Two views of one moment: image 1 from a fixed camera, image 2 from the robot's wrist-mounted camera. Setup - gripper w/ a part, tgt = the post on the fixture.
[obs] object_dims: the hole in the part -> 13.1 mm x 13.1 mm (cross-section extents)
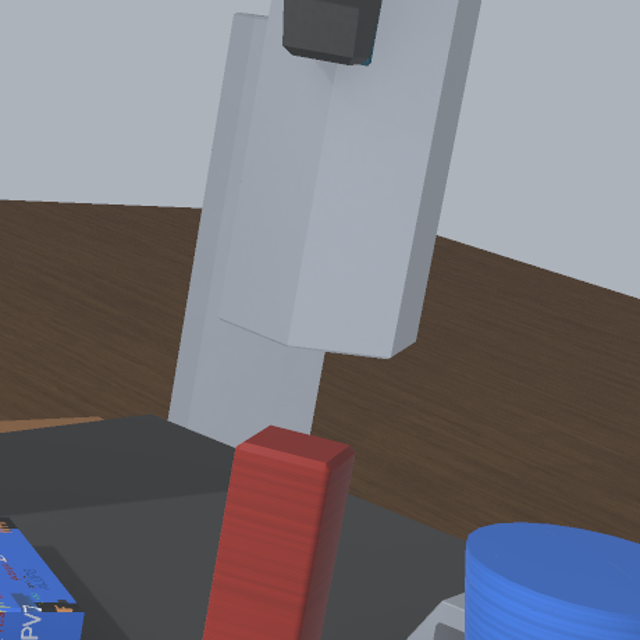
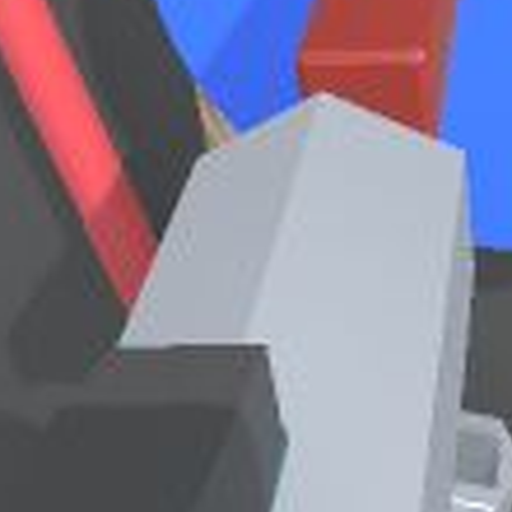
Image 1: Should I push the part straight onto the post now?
Yes. It's lined up and straight, so guide it straight on.
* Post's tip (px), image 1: (297, 443)
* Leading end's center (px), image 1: (317, 331)
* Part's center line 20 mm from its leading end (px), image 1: (345, 174)
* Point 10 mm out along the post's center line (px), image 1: (311, 367)
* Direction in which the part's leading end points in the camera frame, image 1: [-0.16, 0.96, 0.23]
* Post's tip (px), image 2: (365, 111)
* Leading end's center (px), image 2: (340, 212)
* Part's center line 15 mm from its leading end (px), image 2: (307, 344)
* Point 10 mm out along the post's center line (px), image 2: (349, 177)
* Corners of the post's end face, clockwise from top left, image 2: (302, 65), (417, 62), (426, 155), (316, 157)
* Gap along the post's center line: 15 mm
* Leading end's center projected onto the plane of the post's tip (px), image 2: (365, 111)
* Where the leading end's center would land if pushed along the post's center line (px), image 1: (297, 443)
